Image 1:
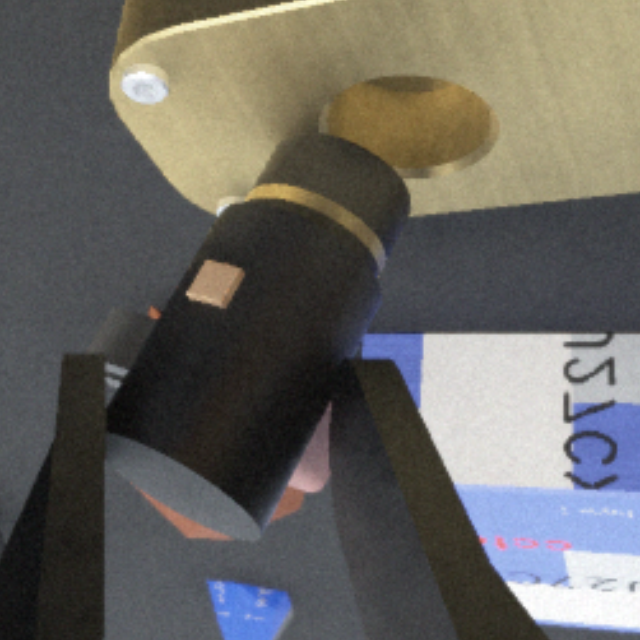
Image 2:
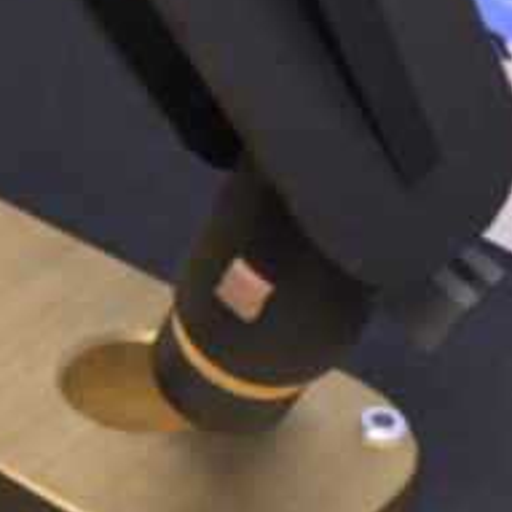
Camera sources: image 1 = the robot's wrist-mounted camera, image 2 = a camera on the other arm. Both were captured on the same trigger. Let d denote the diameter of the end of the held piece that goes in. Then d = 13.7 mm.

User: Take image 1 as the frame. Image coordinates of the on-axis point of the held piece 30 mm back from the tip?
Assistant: x=192, y=453
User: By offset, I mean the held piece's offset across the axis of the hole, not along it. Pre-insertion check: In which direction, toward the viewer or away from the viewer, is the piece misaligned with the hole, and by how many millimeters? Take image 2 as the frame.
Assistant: Toward the viewer, 1.0 mm
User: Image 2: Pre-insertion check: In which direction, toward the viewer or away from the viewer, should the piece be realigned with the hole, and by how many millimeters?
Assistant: Away from the viewer, 1.0 mm
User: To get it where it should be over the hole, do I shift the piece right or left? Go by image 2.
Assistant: left
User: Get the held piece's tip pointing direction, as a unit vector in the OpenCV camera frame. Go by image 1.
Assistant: [0.50, -0.80, 0.34]
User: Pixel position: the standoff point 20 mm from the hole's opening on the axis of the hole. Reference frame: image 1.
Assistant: x=393, y=328
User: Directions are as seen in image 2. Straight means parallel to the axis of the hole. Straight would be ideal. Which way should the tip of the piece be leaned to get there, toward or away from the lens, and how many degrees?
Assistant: Toward the lens, 14.1°
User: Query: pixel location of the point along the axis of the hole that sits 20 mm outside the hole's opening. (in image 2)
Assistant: x=172, y=178
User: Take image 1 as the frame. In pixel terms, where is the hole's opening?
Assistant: x=406, y=129
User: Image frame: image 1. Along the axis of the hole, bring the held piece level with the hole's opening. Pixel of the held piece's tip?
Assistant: x=346, y=156
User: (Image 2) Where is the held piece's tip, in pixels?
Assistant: x=220, y=376
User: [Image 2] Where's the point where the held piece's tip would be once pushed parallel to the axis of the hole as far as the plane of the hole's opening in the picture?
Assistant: x=215, y=398
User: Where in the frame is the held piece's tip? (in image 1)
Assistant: x=344, y=177
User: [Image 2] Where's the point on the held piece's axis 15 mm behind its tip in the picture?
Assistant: x=291, y=264
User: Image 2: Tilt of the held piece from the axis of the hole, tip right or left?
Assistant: Left
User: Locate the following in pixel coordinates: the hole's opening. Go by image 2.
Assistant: x=140, y=380
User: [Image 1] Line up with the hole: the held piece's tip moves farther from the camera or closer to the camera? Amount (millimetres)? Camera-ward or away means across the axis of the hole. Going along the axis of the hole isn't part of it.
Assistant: Closer, 4.7 mm
